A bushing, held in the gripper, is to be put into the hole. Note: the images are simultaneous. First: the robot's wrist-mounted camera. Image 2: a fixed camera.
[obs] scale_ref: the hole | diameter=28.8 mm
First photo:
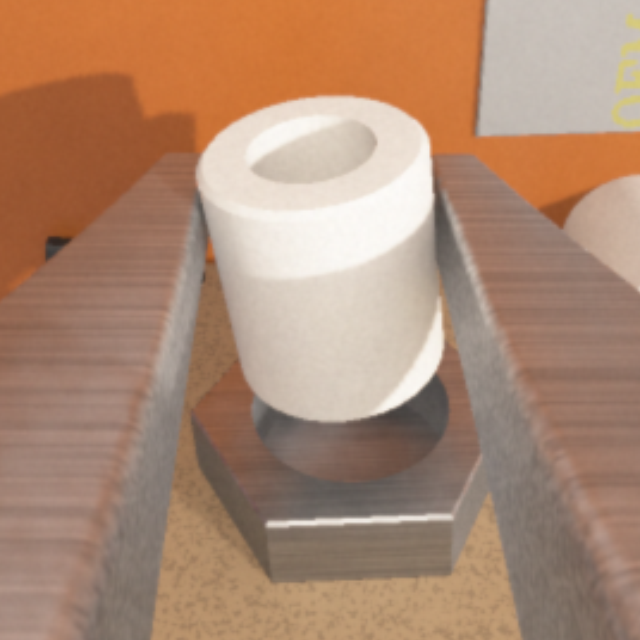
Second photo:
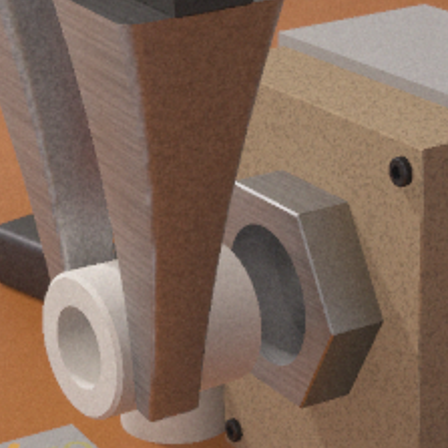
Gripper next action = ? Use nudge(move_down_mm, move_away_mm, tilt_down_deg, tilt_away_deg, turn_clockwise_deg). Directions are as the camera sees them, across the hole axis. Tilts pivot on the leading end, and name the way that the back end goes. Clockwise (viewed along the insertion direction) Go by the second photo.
nudge(-0.3, 1.0, 0, 5, 0)
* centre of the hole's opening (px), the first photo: [350, 402]
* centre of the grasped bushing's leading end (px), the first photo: [340, 342]
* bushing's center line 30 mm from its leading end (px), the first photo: [312, 159]
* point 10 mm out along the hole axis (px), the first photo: [348, 350]
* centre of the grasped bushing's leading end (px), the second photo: [218, 309]
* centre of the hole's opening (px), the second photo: [266, 295]
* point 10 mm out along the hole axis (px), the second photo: [222, 306]
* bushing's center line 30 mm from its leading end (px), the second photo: [86, 345]
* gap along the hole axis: 11.5 mm
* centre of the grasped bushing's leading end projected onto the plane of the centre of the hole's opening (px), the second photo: [268, 296]
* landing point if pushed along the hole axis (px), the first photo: [343, 403]

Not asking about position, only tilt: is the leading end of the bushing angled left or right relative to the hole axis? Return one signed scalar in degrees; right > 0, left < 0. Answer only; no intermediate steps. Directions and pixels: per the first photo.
+5

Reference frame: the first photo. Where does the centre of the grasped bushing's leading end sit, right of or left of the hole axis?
left
